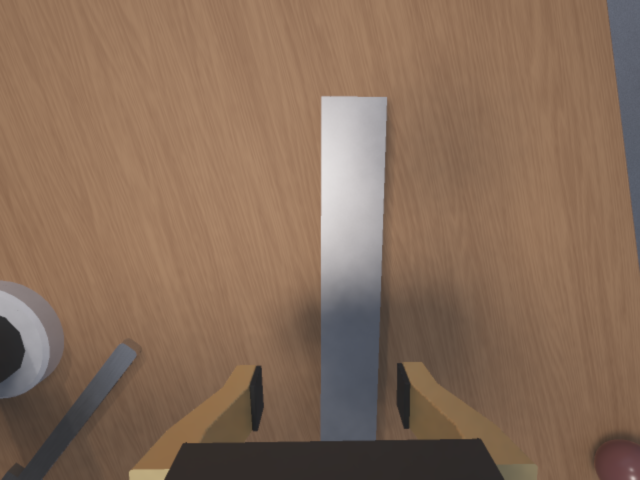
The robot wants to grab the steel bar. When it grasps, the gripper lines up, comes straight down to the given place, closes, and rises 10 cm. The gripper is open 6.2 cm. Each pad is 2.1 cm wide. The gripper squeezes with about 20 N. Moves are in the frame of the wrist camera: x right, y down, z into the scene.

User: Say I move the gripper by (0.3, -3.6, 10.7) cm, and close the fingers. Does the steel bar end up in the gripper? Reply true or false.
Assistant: false
